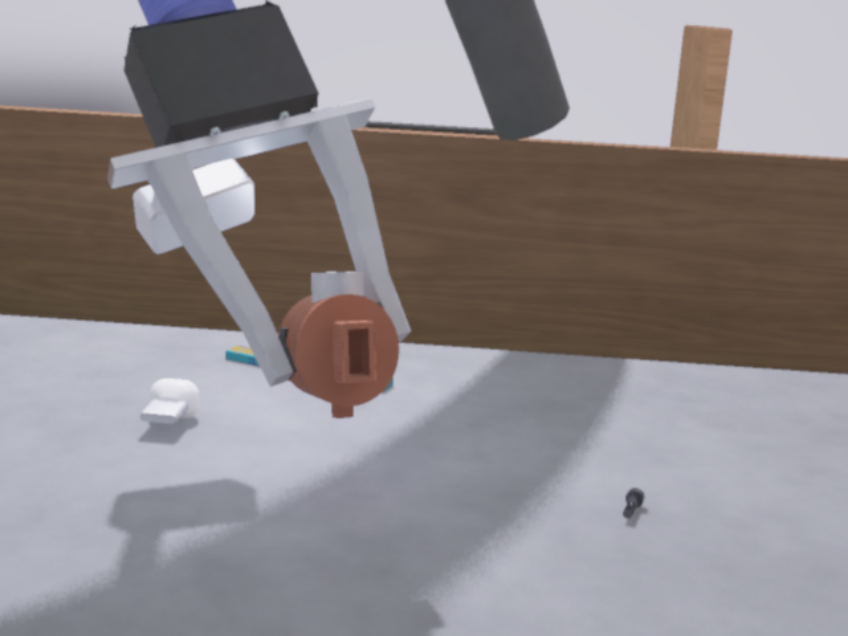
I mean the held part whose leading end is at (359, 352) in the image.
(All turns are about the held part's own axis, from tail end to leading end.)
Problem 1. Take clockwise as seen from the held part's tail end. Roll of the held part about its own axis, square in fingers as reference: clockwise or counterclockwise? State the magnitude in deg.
counterclockwise, 14°

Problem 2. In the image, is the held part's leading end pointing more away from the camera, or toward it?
toward
